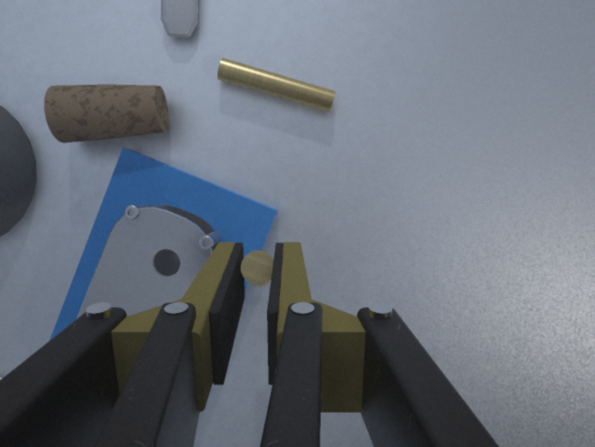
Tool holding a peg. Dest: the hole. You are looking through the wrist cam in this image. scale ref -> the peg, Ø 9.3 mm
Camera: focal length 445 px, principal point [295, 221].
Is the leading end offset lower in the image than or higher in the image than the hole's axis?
Lower
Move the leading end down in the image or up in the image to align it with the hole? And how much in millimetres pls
Up, 4.4 mm
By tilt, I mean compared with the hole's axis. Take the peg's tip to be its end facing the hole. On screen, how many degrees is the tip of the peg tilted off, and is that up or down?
13°, down
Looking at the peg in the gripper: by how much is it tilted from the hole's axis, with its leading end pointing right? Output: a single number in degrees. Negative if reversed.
-4
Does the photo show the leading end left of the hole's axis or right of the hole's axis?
Right
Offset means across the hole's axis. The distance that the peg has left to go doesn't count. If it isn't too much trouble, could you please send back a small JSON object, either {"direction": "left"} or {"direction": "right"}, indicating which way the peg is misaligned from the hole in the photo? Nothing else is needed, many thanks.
{"direction": "right"}
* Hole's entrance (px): [166, 263]
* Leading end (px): [259, 274]
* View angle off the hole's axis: 18°
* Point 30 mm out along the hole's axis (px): [139, 279]
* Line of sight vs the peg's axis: 2°
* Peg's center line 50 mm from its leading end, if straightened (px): [246, 311]
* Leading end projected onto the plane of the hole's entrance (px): [260, 274]
